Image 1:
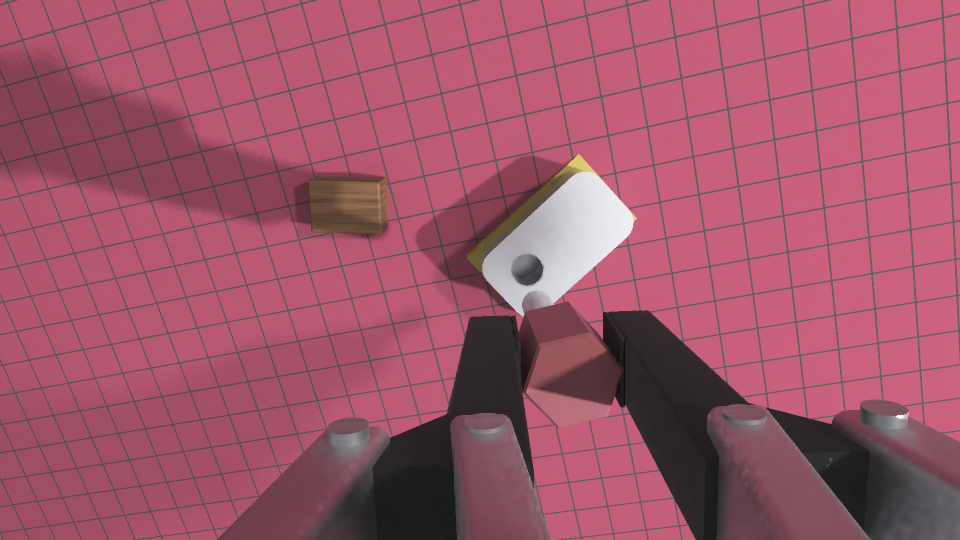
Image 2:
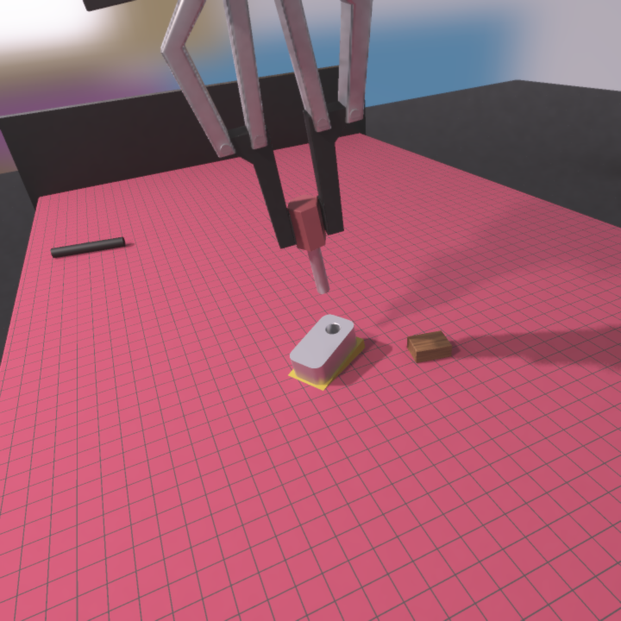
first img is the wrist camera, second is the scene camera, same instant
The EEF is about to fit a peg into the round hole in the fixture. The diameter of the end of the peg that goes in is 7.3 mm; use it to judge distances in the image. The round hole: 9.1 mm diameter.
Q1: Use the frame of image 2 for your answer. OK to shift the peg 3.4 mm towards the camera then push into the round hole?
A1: Yes. It's already straight, so go ahead.
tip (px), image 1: (536, 304)
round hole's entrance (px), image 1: (527, 270)
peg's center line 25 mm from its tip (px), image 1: (549, 331)
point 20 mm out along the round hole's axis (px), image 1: (533, 284)
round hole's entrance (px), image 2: (333, 328)
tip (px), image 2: (323, 289)
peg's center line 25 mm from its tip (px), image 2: (315, 254)
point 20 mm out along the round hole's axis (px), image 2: (327, 304)
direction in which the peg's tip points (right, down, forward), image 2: [0.20, 0.73, 0.65]
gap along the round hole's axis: 28.4 mm
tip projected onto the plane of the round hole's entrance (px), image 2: (331, 325)
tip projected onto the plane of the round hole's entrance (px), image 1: (527, 281)
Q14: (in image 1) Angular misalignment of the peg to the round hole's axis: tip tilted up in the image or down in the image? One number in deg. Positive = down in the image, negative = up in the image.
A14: 1
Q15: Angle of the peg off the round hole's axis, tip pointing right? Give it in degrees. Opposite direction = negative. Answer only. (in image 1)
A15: -1
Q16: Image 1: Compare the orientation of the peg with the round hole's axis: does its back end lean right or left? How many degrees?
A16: 1° right
